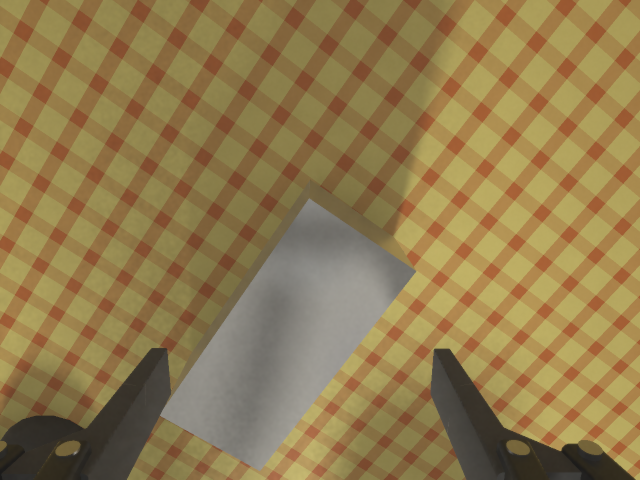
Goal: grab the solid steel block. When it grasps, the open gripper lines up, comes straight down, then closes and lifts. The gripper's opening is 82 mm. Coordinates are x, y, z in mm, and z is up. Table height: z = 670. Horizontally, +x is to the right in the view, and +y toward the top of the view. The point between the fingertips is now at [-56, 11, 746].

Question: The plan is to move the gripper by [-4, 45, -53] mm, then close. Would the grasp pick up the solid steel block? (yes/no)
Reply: no

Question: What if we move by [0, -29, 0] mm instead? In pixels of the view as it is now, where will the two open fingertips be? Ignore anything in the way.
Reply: [176, 450] and [426, 450]

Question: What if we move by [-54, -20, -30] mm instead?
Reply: [54, 376] and [269, 376]

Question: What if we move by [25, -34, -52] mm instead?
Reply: [268, 376] and [454, 377]

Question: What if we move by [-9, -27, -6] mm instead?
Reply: [155, 433] and [397, 432]
